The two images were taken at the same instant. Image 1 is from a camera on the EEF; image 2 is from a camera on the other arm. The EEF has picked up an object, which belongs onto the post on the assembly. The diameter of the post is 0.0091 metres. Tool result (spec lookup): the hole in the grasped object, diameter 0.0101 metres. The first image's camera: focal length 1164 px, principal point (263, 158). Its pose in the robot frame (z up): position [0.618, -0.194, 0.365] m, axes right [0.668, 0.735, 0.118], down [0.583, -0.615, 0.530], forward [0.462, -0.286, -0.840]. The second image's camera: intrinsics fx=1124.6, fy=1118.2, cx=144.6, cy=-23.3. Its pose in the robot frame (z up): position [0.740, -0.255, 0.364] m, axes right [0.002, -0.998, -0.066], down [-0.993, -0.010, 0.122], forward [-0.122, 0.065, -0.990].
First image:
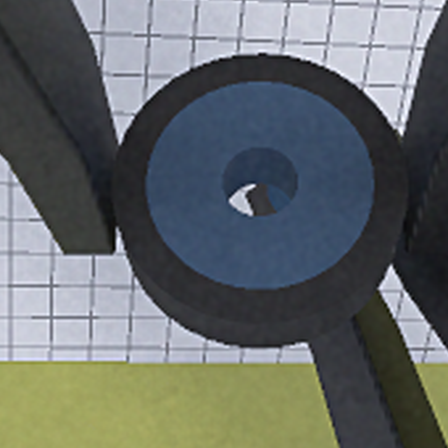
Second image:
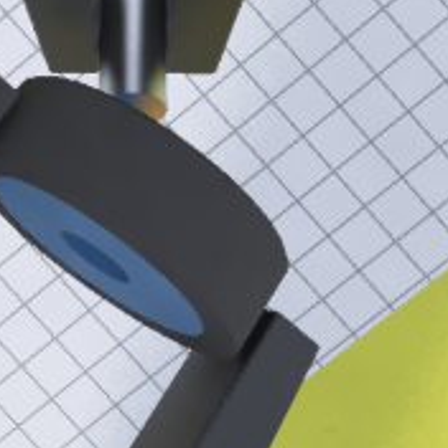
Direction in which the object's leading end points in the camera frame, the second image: [0.56, -0.72, 0.41]
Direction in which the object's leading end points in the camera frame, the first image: [0.00, 0.43, 0.90]
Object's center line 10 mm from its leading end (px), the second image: (105, 243)
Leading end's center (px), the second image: (151, 176)
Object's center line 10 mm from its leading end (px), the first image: (260, 187)
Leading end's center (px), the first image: (260, 215)
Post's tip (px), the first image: (294, 187)
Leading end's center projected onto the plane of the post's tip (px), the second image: (151, 97)

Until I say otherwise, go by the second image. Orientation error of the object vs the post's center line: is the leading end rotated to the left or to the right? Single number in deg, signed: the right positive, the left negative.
34

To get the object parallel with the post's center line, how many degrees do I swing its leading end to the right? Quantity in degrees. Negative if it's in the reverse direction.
-34
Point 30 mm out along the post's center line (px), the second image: (131, 337)

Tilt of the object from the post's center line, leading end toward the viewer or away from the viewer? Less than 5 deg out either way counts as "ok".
Toward

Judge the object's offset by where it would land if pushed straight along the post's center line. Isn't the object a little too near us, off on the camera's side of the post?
Yes

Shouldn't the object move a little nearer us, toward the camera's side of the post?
No

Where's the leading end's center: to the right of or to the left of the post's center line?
Right
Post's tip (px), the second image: (132, 110)
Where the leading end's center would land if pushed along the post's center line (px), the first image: (293, 215)
